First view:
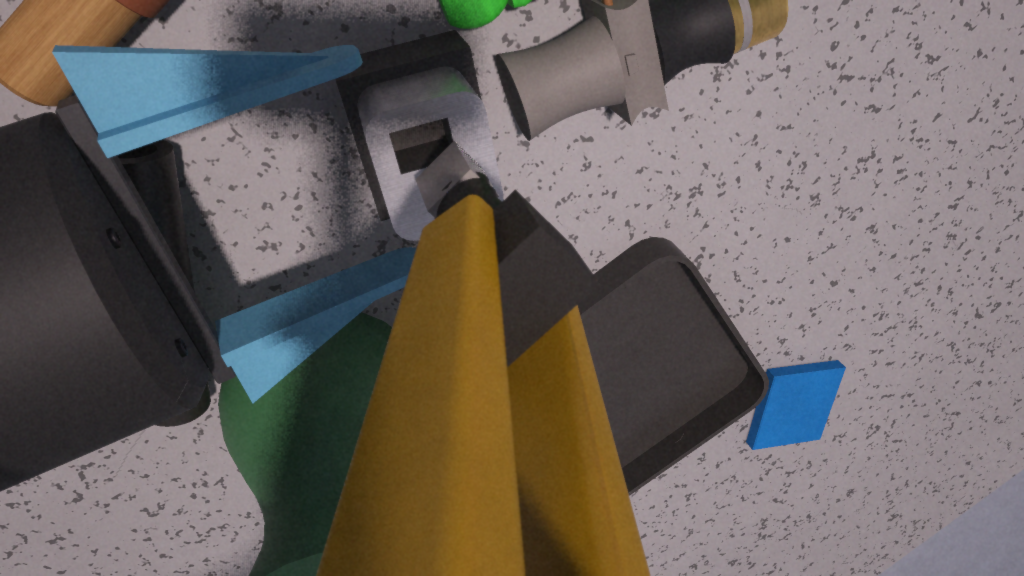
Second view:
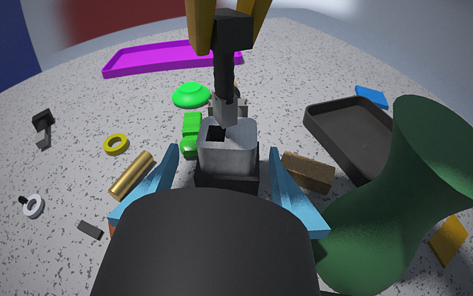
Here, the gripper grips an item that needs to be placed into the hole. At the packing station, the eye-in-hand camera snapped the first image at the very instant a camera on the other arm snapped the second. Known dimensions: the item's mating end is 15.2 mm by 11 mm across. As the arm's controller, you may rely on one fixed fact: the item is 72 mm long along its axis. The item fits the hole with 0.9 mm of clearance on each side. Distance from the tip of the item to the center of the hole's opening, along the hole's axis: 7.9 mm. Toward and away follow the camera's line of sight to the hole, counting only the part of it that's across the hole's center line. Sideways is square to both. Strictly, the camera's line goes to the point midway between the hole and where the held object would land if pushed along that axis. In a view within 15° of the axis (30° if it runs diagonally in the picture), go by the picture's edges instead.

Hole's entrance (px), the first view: x=424, y=146
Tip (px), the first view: x=448, y=171
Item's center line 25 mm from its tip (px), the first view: x=466, y=209
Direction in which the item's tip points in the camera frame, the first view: [-0.25, -0.50, 0.83]
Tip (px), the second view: x=225, y=120
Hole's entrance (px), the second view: x=216, y=133
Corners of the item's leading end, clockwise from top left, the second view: x=213, y=117, x=227, y=113, x=236, y=124, x=222, y=129
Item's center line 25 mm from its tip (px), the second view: x=224, y=88
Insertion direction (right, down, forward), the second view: [0.00, 0.72, 0.69]
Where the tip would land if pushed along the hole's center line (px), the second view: x=225, y=129
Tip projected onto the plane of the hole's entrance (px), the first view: x=443, y=161
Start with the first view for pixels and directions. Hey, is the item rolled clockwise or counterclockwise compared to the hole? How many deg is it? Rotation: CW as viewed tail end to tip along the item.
31° counterclockwise
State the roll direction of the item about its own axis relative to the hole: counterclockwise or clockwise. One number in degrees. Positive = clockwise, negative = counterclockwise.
-31
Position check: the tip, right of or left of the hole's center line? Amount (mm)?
3.0 mm right
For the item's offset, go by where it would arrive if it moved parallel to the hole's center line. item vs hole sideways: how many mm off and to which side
3.0 mm, right
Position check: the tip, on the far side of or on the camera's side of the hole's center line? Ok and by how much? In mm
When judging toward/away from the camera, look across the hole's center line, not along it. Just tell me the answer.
6.6 mm to the far side
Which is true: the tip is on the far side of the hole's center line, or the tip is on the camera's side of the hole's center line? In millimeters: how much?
6.6 mm to the far side
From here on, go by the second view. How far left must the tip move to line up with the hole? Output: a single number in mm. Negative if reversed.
6.5
